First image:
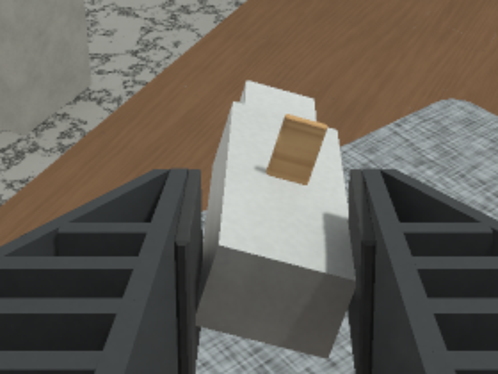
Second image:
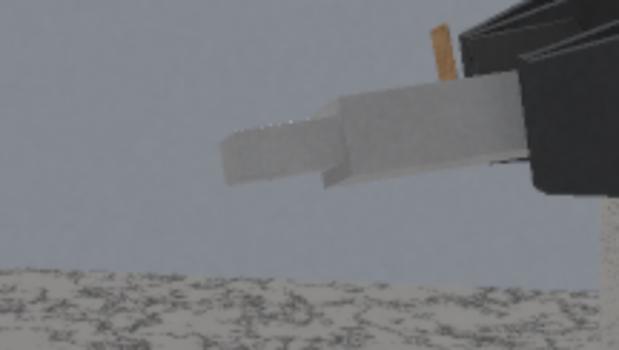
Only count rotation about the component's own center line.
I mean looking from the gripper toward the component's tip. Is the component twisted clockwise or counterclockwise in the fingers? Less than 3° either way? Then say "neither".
clockwise
